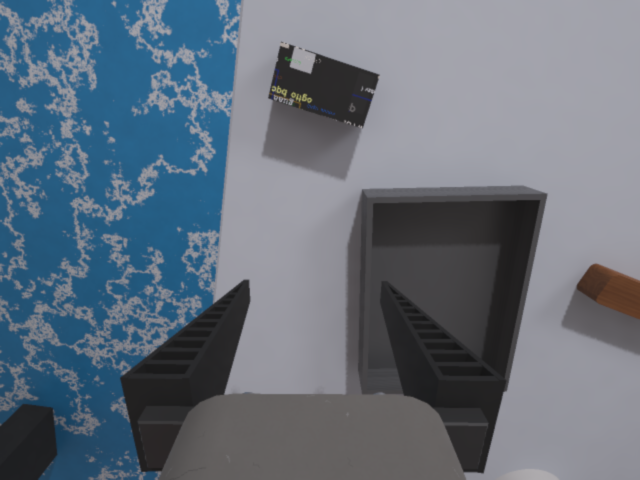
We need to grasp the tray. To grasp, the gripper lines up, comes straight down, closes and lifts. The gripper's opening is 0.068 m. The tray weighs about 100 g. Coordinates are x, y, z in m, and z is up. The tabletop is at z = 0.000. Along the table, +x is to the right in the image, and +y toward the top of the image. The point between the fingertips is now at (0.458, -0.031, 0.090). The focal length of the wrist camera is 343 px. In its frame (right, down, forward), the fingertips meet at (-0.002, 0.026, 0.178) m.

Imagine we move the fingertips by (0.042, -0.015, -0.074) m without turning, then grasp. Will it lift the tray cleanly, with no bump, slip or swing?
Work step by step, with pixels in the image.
Open fingertips: (327, 260) and (419, 261)
Their height above the table: 0.016 m
Way in: clear.
The fingers overlap it by 0.013 m from their tips.
Width at the pads: 0.003 m
Once gripped, the pads press on it head-on.
Weight: about 100 g
Center of mass: (435, 292), 0.065 m horizontally from the middle of where it's gripped
The pads can hold that.
Answer: Yes.
